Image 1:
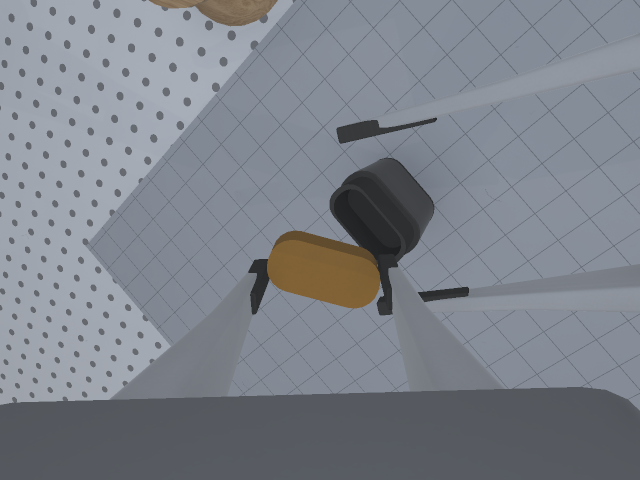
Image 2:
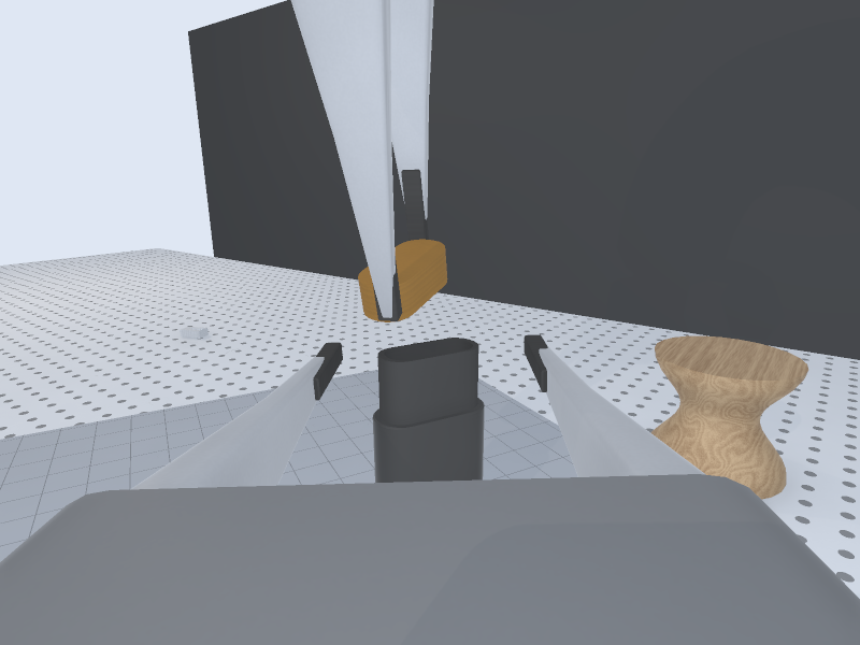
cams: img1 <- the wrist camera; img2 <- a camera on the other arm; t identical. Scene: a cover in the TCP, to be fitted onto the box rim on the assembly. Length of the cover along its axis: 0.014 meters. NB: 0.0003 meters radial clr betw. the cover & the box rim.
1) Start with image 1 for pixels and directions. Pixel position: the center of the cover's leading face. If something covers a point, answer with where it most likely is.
[324, 263]
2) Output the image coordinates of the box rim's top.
[367, 225]
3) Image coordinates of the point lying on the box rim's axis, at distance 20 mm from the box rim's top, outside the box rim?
[355, 237]
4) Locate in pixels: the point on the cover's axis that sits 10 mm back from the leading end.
[323, 271]
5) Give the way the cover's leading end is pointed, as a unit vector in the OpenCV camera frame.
[0.03, -0.26, 0.97]
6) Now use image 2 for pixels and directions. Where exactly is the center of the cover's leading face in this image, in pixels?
[407, 295]
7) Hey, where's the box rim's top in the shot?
[429, 349]
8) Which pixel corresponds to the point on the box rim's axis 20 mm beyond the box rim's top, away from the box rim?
[429, 295]
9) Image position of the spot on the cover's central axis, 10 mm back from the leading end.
[404, 271]
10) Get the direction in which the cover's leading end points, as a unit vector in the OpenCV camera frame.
[0.08, 0.85, 0.52]
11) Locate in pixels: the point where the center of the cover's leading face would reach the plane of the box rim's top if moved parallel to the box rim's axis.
[408, 336]
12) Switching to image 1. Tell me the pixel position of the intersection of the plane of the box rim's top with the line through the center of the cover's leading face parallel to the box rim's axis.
[336, 251]
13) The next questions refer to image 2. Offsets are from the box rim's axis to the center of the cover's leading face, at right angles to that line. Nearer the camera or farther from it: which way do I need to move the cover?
Nearer the camera.
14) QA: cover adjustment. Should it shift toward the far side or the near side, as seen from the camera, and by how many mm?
Near side, 15.9 mm
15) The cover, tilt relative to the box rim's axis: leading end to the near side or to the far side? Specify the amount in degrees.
Far side, 15 degrees
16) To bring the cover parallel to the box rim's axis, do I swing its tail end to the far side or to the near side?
Far side
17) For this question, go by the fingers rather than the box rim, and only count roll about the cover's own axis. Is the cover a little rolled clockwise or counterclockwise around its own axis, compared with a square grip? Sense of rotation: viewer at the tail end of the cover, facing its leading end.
Clockwise
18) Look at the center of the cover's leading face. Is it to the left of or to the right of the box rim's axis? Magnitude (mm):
Left, 8.0 mm
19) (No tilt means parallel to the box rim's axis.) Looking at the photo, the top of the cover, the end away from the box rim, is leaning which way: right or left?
left
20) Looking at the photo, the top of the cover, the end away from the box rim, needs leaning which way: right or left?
right
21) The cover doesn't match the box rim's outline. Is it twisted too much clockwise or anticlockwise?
anticlockwise
